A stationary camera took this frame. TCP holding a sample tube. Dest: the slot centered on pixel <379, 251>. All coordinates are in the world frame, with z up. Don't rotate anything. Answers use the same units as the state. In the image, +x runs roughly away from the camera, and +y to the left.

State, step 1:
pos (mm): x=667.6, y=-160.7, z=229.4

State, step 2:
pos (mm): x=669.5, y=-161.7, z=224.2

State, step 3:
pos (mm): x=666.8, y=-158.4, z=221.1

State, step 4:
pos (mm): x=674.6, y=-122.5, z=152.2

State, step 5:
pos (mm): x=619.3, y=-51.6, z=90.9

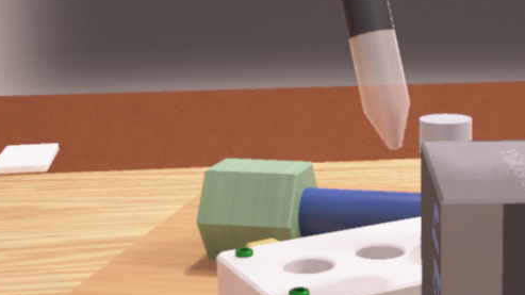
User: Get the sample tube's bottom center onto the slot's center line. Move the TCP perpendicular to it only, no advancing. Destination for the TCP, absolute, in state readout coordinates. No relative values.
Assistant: x=626.7, y=-49.0, z=90.9
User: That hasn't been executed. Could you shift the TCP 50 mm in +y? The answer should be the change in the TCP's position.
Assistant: x=0.0, y=50.0, z=0.0
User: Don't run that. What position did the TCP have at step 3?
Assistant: x=666.8, y=-158.4, z=221.1
